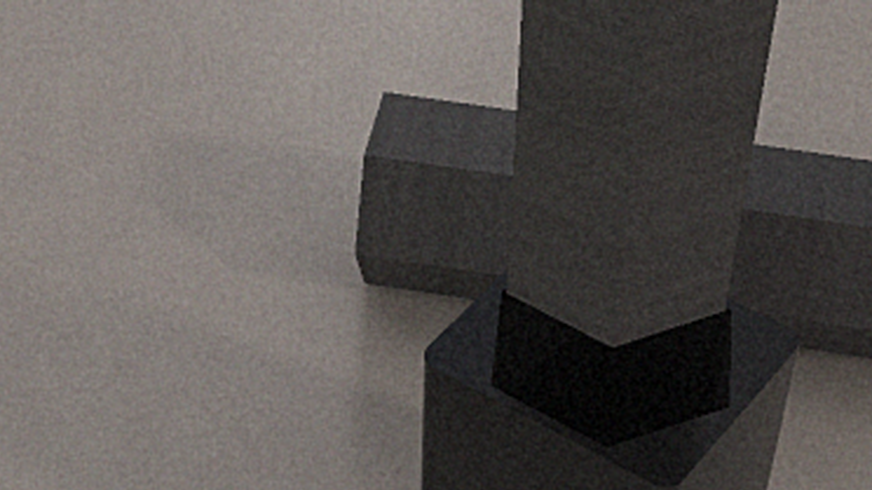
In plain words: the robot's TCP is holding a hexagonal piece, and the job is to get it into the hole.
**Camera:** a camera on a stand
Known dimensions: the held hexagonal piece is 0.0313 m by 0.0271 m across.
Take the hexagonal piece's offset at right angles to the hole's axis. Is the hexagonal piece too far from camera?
Yes
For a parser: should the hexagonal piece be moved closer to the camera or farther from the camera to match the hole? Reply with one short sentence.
It should be moved closer to the camera.
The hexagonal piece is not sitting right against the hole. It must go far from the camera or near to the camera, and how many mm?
Near to the camera, by 1.6 mm.
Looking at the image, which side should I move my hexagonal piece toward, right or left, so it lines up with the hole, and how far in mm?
Right, 0.7 mm
